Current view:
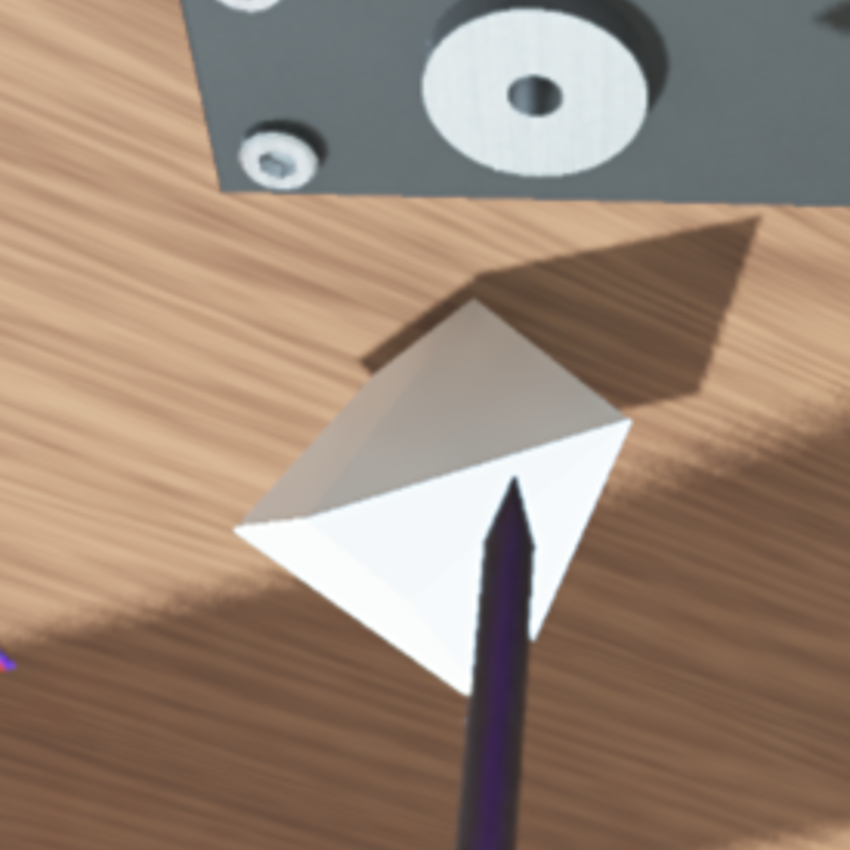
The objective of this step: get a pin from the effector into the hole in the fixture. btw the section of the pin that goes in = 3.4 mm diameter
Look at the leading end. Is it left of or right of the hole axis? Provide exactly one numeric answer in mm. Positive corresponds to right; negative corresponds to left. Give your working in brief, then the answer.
Leading end at [514, 476], hole at [535, 96]
Gap along the axis ≈ 35.8 mm
Pushed straight in, it lands at [541, 81]
Its miss has a component of 5.4 px right
Scale that way ≈ 13.81 px/mm
Offset = 5.4 / 13.81 = 0.4 mm
=> 0.4
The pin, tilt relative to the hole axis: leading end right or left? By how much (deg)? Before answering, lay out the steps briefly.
Leading end at [514, 476]
20 mm back along its center line: [492, 761]
If it were straight, that would be at [495, 757]
The difference has a component of 2.6 px left
At about 17.61 px/mm, that's 2.6 / 17.61 = 0.1 mm
Its back end leans asin(0.1 / 20) = 0° that way
=> 0°
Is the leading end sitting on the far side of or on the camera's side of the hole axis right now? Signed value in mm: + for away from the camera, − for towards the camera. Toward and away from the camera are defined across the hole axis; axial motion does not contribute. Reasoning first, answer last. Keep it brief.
Leading end at [514, 476], hole at [535, 96]
Gap along the axis ≈ 35.8 mm
Pushed straight in, it lands at [541, 81]
Its miss has a component of 15.8 px towards the camera
Scale that way ≈ 10.19 px/mm
Offset = 15.8 / 10.19 = 1.6 mm
=> -1.6
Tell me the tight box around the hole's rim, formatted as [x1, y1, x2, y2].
[506, 74, 564, 117]
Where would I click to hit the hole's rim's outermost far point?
[533, 117]
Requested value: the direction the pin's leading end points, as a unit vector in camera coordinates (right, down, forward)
[0.01, -0.82, 0.58]
